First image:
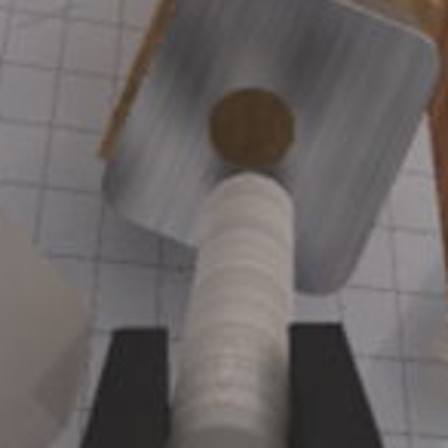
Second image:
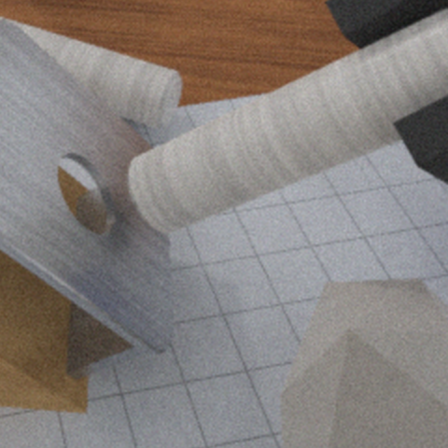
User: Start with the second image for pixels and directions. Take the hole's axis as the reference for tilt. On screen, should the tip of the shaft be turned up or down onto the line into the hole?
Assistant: down

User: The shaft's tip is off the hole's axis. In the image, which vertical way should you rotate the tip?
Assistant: Down

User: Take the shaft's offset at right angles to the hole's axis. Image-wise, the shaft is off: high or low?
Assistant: Low

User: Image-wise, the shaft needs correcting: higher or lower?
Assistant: Higher

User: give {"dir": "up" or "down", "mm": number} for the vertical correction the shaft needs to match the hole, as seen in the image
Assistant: {"dir": "up", "mm": 6.3}

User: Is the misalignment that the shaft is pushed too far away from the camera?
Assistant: Yes
